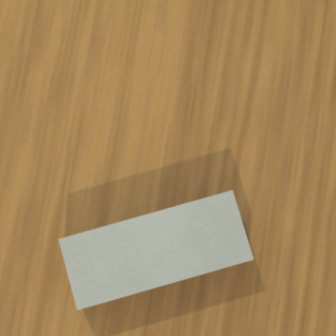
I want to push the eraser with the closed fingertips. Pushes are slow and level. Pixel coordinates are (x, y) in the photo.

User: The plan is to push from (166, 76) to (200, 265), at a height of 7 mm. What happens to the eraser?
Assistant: It slides, and turns clockwise by about 45° (seen from above).
